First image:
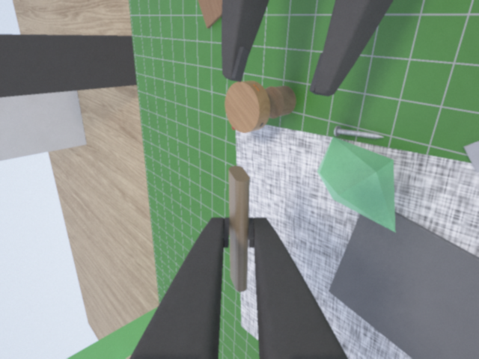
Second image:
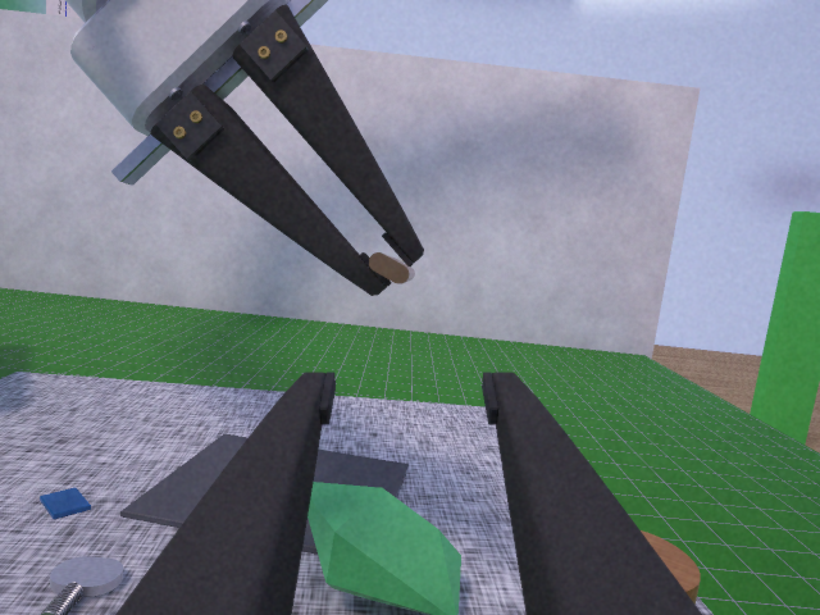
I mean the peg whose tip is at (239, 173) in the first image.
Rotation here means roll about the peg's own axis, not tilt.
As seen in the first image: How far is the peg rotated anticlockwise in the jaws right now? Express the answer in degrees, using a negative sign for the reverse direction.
19
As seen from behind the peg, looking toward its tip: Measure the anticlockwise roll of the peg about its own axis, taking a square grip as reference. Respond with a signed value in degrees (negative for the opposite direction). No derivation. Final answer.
-19
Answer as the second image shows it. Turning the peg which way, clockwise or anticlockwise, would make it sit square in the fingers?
Clockwise
